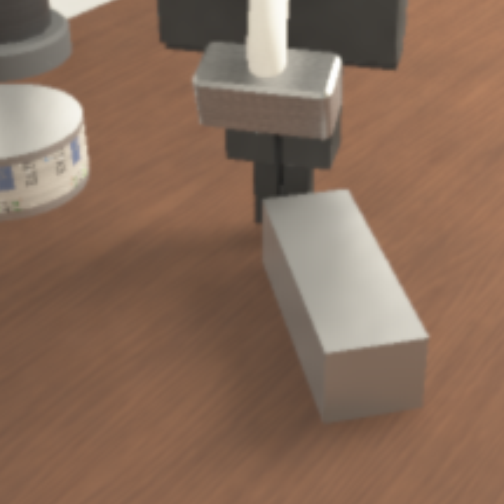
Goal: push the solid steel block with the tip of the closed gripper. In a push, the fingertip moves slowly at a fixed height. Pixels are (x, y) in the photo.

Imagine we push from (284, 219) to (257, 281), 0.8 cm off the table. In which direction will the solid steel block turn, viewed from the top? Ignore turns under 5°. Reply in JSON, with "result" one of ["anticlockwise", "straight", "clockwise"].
{"result": "anticlockwise"}
